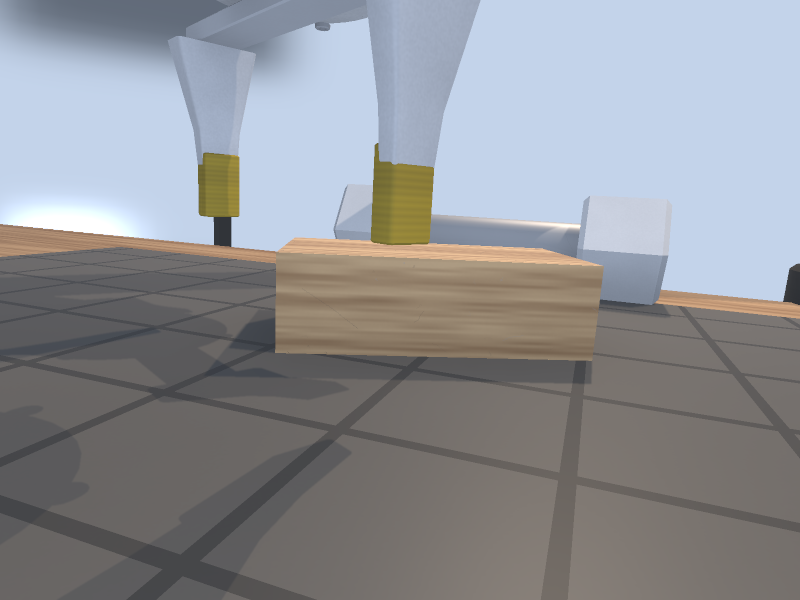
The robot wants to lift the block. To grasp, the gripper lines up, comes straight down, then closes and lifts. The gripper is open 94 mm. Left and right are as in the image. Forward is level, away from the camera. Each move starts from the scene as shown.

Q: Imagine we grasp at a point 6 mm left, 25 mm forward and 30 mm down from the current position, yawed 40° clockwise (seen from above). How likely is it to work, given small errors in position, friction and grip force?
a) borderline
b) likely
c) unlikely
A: b

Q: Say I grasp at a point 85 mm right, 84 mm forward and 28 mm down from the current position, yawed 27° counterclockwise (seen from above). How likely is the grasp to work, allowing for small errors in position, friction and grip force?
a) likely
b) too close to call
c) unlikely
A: c

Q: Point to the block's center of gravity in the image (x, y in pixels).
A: [428, 292]

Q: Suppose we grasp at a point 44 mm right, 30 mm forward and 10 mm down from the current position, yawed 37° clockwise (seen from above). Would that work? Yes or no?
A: Yes

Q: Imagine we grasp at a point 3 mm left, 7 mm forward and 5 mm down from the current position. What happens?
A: The fingers miss it, and close on air.

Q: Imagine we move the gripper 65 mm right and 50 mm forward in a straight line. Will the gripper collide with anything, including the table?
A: No.

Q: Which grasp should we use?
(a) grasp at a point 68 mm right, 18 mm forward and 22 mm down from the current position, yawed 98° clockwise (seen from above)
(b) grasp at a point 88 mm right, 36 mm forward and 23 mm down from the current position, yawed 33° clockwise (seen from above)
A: (b)

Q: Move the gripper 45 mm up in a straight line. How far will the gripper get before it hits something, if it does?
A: All the way

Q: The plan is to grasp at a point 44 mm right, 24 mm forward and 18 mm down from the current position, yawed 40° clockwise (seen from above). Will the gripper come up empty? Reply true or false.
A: false

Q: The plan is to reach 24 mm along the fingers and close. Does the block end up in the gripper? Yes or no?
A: No

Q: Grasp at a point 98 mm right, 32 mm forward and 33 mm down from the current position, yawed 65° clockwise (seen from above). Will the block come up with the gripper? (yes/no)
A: no

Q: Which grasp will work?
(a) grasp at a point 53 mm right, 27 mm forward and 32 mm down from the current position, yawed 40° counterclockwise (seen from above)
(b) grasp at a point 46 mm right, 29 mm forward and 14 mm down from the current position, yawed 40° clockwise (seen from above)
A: (b)

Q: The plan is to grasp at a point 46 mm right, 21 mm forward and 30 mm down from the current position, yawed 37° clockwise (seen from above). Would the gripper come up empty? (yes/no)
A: no
